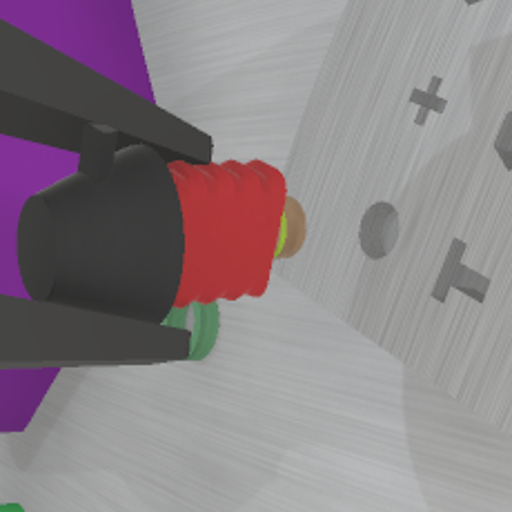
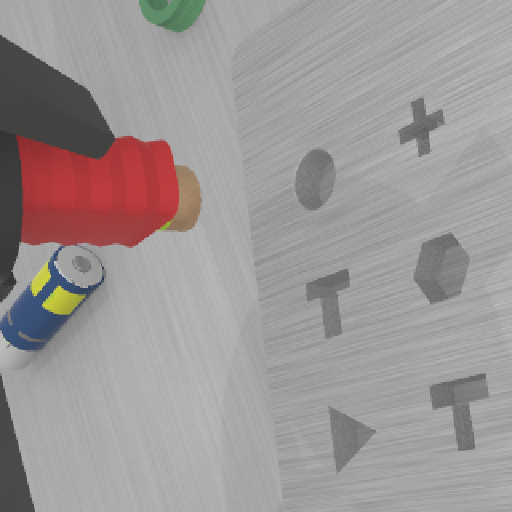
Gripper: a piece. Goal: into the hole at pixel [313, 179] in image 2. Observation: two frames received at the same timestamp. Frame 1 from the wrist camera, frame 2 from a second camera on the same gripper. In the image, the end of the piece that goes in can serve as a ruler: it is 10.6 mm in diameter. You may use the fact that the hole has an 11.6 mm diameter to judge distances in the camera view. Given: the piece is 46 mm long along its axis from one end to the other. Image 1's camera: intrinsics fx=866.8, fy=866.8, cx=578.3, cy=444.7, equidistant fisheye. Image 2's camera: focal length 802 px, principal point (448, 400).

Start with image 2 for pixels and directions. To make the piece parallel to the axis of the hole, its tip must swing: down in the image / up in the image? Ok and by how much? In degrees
down, 7.6°

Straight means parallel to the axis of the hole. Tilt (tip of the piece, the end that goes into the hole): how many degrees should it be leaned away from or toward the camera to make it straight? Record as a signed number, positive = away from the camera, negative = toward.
5.5°

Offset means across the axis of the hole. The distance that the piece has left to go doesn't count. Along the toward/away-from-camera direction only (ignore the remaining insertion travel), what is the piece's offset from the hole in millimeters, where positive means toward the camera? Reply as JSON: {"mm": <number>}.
{"mm": 5.0}

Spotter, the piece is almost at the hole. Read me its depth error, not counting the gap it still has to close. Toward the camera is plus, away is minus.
+5.0 mm

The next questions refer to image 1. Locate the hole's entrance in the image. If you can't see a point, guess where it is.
(377, 230)

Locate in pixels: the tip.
(287, 226)

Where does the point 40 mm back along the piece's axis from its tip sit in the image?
(71, 244)

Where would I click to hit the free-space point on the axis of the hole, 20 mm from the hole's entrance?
(300, 216)

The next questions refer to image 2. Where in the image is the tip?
(185, 199)

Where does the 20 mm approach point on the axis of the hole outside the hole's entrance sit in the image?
(229, 155)

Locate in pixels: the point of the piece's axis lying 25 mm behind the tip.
(21, 187)

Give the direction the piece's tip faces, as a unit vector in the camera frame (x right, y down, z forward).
[0.70, -0.11, 0.70]

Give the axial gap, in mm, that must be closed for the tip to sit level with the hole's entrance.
30.3 mm

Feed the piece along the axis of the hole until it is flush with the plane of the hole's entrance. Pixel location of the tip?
(321, 228)

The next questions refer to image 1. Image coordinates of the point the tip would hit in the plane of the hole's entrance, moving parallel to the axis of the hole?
(410, 246)

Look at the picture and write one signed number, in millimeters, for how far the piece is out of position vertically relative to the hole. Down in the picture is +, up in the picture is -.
+2.0 mm

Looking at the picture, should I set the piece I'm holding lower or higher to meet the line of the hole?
higher
